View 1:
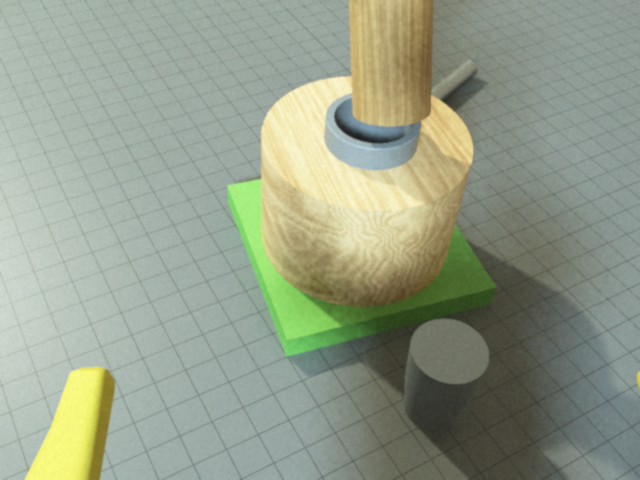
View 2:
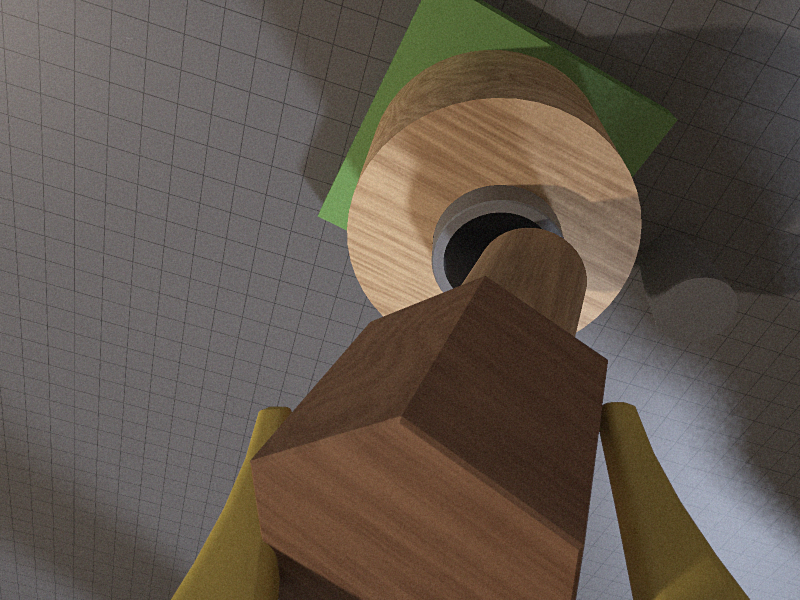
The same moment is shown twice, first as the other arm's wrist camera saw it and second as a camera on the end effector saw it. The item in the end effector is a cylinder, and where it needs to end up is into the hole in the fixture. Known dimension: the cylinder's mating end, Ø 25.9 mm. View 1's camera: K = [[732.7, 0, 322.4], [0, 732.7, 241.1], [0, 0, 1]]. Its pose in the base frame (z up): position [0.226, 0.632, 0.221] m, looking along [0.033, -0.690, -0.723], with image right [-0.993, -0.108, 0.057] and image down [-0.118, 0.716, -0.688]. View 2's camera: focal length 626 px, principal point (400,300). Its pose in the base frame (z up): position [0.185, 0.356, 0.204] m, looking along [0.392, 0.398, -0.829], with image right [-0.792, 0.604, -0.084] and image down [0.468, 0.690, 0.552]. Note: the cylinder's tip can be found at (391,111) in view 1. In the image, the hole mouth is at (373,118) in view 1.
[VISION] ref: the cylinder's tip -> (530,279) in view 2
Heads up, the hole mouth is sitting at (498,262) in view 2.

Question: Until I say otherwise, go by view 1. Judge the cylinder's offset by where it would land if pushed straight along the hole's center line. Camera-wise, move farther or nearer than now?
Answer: Farther

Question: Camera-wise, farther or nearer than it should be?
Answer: Nearer

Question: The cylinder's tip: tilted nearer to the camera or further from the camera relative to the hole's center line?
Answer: nearer

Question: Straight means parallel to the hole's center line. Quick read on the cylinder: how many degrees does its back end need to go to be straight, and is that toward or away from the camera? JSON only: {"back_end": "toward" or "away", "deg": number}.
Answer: {"back_end": "toward", "deg": 15}

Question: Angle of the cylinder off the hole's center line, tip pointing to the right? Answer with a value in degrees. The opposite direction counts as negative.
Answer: 8

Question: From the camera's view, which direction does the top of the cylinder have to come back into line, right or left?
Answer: Right

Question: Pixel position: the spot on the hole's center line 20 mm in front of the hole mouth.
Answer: (380,68)

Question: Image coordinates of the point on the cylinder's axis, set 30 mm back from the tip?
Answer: (391,20)

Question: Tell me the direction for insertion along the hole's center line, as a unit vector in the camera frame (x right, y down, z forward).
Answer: [-0.06, 0.69, 0.72]

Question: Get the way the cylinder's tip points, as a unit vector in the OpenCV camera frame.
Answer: [0.05, 0.86, 0.51]

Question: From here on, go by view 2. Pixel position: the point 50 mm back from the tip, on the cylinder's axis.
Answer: (481,393)

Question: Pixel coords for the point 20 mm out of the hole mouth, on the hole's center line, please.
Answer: (502,307)

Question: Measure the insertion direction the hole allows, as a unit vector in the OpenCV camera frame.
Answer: [0.08, -0.55, 0.83]

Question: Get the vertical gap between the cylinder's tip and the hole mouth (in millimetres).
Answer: 7.0 mm

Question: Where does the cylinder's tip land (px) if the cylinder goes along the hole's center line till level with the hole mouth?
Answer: (527,264)

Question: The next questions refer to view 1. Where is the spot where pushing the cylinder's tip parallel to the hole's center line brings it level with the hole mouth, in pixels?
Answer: (388,128)
